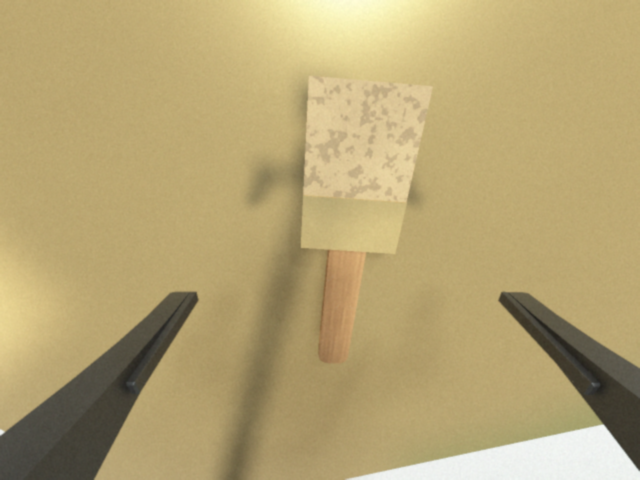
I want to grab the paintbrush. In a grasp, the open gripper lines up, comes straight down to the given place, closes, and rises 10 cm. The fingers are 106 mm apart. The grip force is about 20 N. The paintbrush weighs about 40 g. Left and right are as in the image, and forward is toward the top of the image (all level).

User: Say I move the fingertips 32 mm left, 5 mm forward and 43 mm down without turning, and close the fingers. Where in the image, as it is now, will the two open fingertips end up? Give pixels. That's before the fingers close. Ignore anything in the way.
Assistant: [166, 231] and [383, 231]

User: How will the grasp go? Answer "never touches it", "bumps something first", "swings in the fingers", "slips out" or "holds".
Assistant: bumps something first

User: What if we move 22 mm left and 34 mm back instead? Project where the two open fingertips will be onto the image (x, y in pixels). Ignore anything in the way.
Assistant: [160, 360] and [419, 361]

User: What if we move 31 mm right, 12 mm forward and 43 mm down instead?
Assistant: [294, 217] and [517, 217]

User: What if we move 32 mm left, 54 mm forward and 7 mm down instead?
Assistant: [54, 127] and [428, 127]

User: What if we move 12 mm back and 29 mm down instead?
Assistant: [228, 276] and [454, 276]
